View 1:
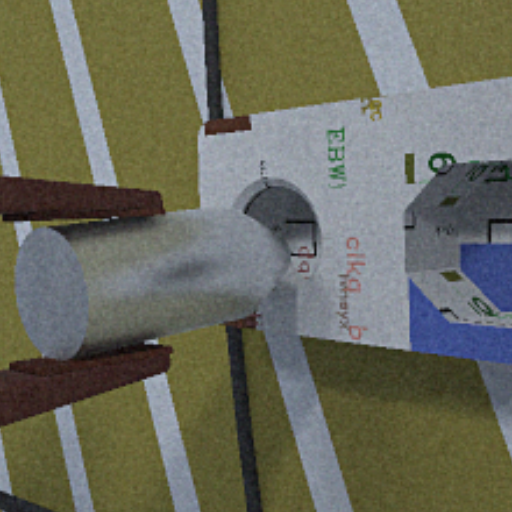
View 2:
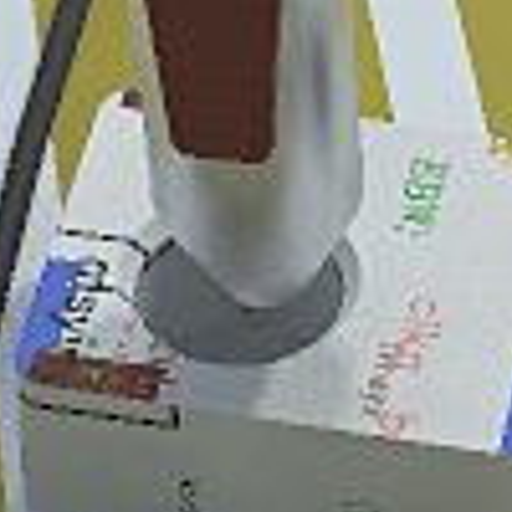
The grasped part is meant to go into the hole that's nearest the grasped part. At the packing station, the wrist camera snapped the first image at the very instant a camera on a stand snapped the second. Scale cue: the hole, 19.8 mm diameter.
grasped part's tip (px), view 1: [272, 254]
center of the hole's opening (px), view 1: [271, 239]
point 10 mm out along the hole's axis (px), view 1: [233, 242]
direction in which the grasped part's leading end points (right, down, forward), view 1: [0.81, -0.09, 0.58]
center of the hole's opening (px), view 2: [238, 277]
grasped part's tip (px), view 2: [266, 273]
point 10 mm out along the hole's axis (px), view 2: [235, 199]
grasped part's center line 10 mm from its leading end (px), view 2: [258, 198]
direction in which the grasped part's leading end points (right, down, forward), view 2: [0.11, 0.79, 0.60]
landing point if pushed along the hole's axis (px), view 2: [267, 301]
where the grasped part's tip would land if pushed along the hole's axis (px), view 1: [285, 253]
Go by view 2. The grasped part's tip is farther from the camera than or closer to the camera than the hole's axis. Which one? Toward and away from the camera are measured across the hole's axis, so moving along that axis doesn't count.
closer
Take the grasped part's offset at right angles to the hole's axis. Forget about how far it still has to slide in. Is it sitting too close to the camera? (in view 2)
Yes
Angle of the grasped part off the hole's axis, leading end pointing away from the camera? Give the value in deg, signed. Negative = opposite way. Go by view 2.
3
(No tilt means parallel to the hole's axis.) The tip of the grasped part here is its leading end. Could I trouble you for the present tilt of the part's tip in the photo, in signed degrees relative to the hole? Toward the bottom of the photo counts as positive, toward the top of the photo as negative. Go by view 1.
-3°
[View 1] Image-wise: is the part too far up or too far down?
Too far down
